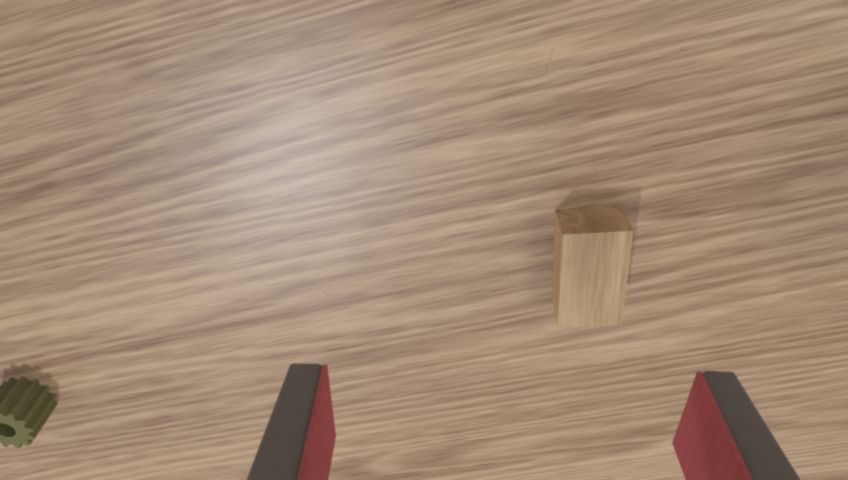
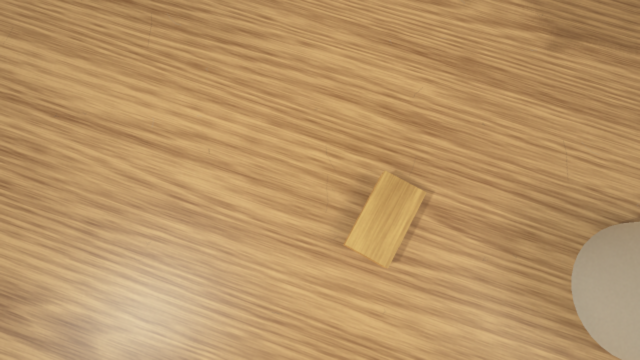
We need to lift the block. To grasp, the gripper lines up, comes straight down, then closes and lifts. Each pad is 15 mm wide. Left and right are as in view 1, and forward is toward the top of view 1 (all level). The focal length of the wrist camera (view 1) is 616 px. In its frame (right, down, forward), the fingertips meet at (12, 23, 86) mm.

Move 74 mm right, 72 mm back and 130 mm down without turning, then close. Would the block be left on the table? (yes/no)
yes
